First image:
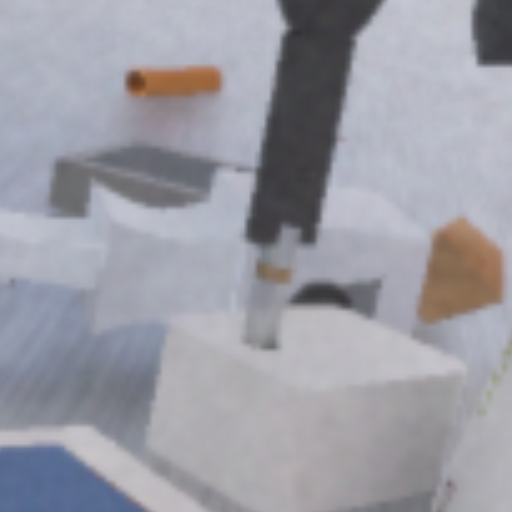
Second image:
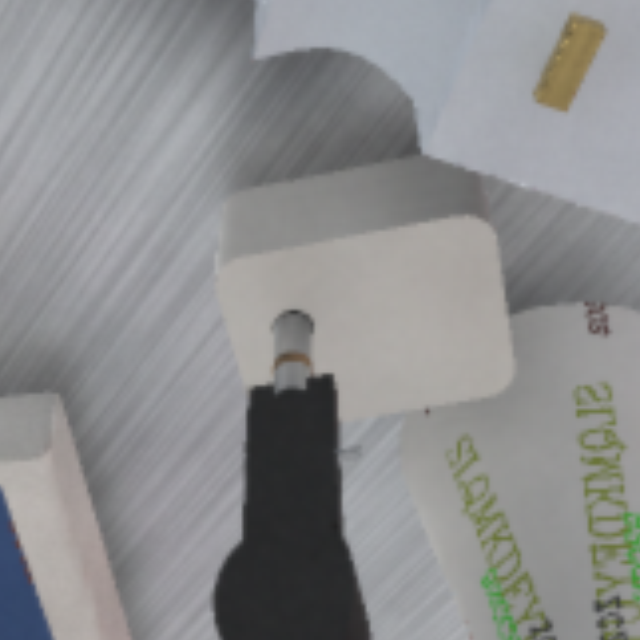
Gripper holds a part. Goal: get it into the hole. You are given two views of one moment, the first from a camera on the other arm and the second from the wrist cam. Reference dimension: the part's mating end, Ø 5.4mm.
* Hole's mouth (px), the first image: (259, 342)
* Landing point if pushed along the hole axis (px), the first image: (259, 342)
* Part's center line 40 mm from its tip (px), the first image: (313, 69)
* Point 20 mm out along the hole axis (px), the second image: (293, 413)
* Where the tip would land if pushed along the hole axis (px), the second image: (293, 327)
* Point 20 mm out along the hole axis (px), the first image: (287, 208)
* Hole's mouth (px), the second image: (293, 328)
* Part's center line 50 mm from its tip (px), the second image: (293, 572)
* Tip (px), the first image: (259, 341)
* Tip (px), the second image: (293, 328)
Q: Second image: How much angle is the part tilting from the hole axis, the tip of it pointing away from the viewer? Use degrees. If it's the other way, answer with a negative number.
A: 0
